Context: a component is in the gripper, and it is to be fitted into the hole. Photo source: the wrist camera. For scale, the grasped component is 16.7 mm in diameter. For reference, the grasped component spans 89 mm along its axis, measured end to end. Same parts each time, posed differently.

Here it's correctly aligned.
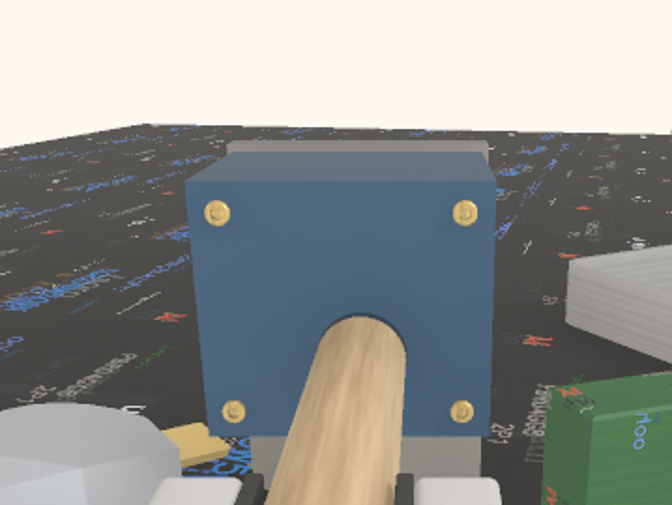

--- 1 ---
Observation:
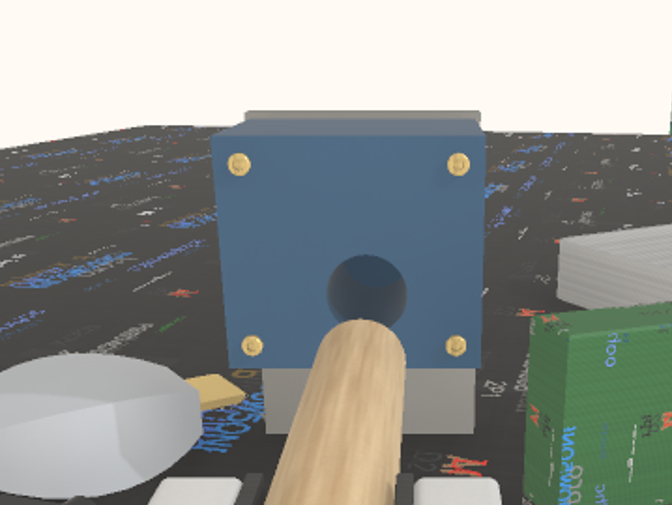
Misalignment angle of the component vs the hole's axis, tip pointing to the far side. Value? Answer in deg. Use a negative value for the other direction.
0.0
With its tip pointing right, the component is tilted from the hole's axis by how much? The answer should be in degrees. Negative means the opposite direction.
0.0
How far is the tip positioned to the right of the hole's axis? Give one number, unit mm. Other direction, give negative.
2
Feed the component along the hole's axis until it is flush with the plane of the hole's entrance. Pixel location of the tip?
(369,321)
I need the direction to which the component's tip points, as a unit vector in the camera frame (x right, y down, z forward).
[0.00, -0.38, 0.93]

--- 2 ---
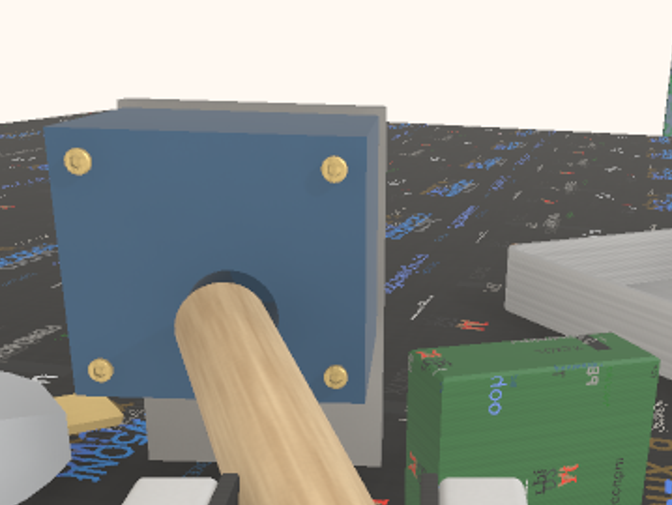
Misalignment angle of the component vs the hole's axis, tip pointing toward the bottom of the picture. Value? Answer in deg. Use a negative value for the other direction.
-7.5
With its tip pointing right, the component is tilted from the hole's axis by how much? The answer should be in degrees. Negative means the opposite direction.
-20.4
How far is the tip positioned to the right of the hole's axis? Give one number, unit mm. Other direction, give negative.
-2
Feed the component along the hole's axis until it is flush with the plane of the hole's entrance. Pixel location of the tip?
(222,318)
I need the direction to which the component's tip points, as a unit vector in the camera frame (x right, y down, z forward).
[-0.35, -0.48, 0.81]

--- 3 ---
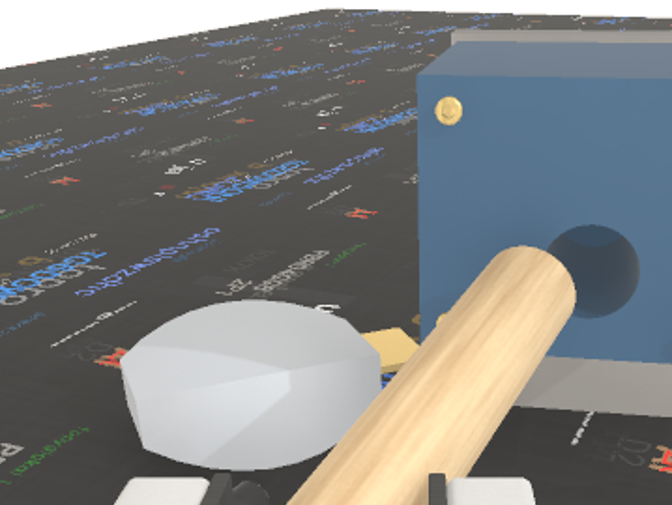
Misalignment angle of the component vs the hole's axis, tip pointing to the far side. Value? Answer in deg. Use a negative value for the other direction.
-10.6
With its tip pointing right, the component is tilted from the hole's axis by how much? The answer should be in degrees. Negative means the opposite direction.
14.5
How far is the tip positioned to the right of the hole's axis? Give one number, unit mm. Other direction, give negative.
-9
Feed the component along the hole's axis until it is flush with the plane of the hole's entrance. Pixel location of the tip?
(534,278)
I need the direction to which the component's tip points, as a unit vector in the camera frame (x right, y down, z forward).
[0.42, -0.57, 0.70]
